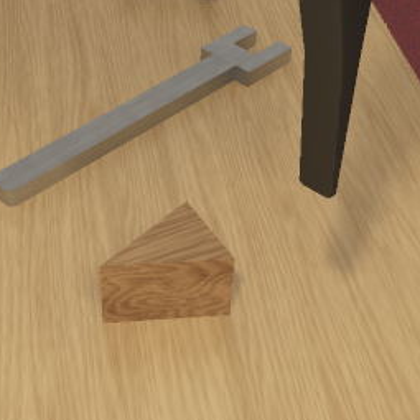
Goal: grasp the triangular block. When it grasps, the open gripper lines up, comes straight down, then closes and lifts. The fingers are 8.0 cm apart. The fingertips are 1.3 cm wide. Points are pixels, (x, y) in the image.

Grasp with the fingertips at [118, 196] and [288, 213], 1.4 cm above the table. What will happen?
The fingers miss it, and close on air.
